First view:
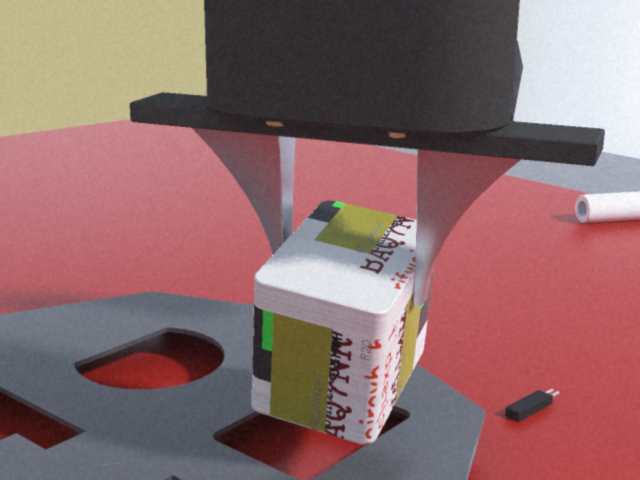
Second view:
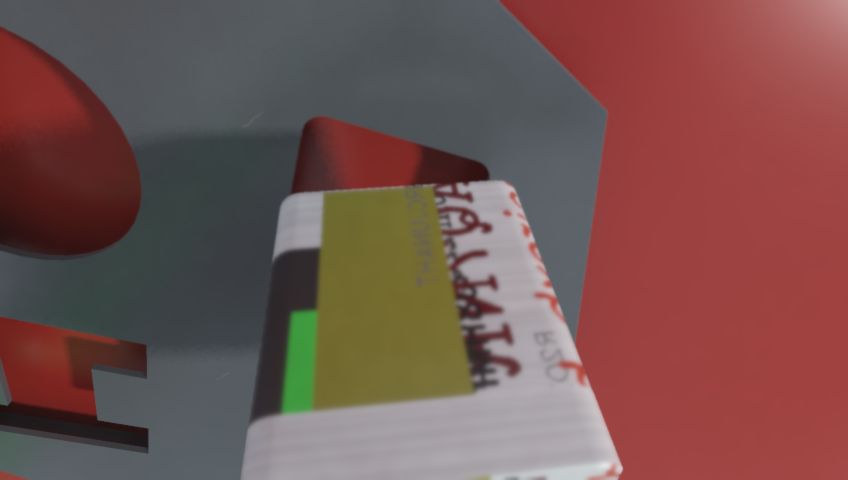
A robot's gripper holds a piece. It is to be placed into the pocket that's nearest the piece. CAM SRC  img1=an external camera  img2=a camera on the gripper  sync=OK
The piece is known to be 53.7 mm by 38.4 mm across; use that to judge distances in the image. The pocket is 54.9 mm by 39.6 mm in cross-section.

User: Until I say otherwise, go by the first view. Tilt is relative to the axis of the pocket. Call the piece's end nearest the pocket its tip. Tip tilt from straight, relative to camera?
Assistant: 12° away from the camera.

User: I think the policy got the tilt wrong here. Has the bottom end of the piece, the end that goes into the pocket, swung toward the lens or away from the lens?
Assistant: away

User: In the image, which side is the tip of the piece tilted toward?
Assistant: Left

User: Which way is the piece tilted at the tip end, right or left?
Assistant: Left

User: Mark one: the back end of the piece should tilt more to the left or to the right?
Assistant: left

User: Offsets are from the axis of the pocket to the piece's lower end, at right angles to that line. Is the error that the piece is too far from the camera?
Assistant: No

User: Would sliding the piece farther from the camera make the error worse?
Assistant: No

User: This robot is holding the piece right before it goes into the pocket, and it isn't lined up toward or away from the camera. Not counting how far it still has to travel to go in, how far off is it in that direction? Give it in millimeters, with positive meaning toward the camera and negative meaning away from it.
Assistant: +1.2 mm

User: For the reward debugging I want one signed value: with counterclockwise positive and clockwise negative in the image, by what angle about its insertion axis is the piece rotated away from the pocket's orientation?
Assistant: 18°

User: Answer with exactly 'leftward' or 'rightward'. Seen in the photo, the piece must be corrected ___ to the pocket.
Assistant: leftward
